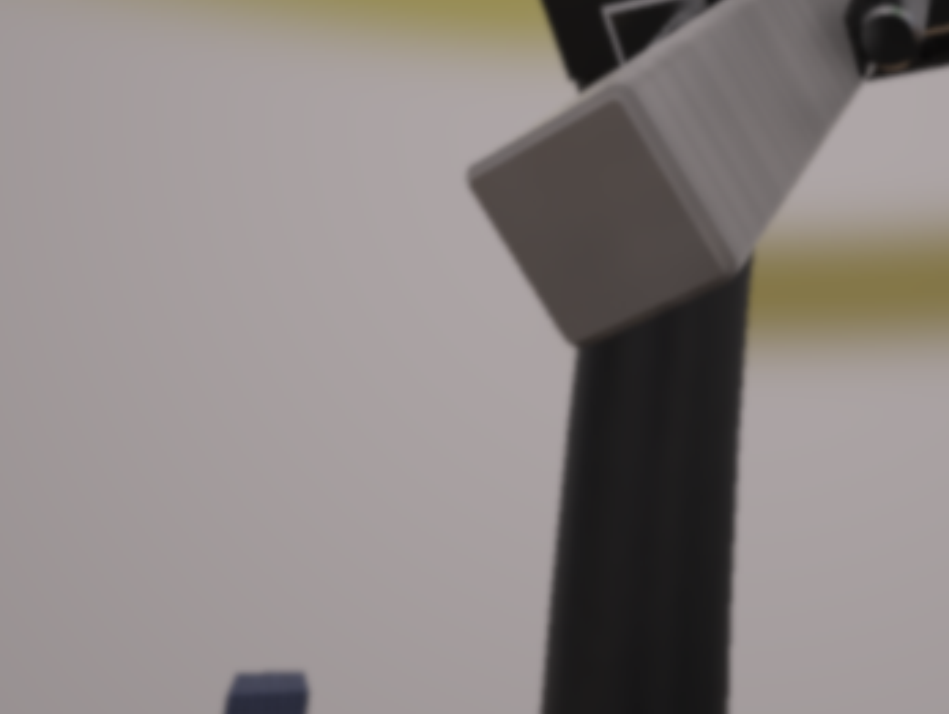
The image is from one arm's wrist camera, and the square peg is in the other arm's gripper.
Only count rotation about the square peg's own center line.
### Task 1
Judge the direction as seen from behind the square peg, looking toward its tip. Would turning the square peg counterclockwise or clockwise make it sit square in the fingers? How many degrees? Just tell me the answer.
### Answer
Counterclockwise, 17°
